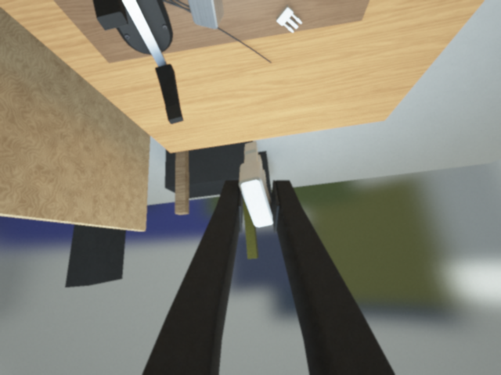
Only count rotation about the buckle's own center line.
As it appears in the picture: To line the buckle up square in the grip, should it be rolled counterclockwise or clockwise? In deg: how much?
clockwise, 15.8°
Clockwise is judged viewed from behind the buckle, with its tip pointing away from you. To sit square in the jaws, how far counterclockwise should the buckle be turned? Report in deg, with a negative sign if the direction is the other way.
-15.8
